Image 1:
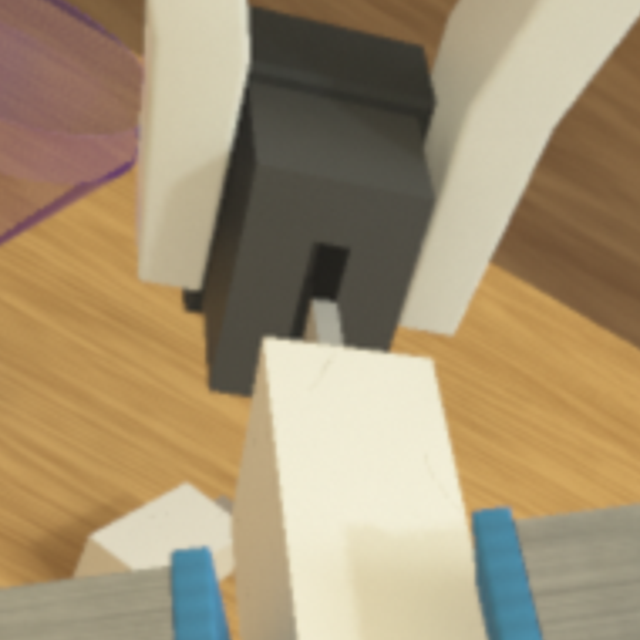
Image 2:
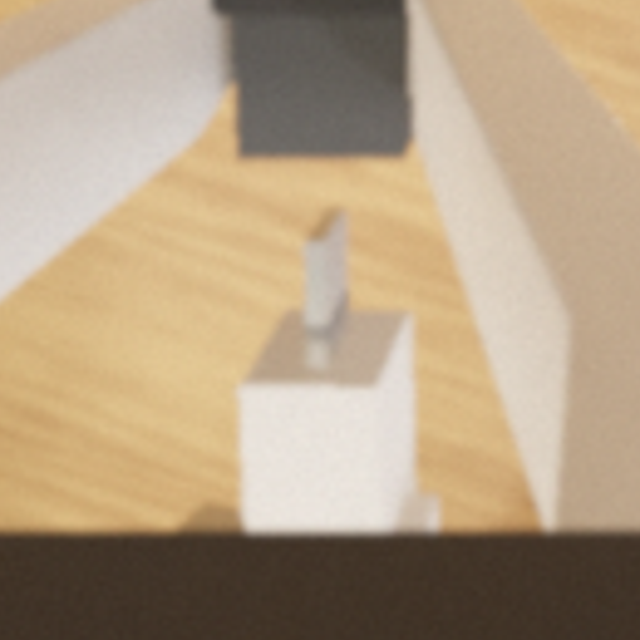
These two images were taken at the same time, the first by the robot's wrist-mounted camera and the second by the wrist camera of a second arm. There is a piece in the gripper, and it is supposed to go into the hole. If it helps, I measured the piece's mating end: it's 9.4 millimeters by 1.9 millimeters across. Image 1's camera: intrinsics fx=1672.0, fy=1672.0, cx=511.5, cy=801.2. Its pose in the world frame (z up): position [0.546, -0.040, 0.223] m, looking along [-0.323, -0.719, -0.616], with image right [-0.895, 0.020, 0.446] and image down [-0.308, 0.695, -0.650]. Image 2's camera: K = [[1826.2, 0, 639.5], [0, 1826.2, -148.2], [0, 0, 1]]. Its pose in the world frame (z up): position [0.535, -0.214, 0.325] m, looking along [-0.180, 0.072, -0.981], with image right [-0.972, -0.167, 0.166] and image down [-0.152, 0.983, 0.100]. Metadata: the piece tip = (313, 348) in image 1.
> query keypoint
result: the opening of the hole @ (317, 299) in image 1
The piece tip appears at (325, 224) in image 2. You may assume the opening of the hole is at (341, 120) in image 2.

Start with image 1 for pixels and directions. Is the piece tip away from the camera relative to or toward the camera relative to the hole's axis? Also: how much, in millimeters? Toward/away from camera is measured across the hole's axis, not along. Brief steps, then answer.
Image 1: leading end at (313, 348), hole at (317, 299)
Image 2: leading end at (325, 224), hole at (341, 120)
Let g be the gap along the axis, d the offset away from image 1's camera, and s the offset to the right in image 1
s ≈ -0.9 mm
In image 1 it looks 3.7 mm out along the axis: 0.57 g + 0.82 d = 3.7
In image 2 it looks 9.4 mm out along the axis: 0.96 g - 0.26 d + 0.14 s = 9.4
Solving: g = 9.4 mm, d = -2.0 mm
Final answer: toward, 2.0 mm
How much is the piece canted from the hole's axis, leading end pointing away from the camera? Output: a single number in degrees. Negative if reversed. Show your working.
If it were straight, the piece would be seen about 36° from end-on
It's seen about 36° from end-on
Its rear end leans 36 - 36 = 0°
Final answer: 0
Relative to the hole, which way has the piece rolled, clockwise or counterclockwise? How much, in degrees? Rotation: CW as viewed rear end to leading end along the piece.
counterclockwise, 3°
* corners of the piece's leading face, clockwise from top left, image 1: (312, 299), (334, 302), (315, 395), (293, 392)
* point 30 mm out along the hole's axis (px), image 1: (351, 537)
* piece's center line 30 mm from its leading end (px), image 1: (351, 609)
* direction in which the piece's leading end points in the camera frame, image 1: [-0.16, -0.77, 0.62]
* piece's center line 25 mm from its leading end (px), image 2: (333, 476)
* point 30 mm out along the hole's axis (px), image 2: (349, 424)
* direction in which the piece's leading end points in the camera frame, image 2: [0.00, -0.99, -0.15]
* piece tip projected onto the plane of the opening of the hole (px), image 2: (322, 126)
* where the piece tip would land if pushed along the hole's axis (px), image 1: (304, 280)
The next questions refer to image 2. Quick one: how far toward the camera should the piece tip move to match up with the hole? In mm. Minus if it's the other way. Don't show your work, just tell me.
-1.3
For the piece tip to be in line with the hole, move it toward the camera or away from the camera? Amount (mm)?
away, 1.3 mm
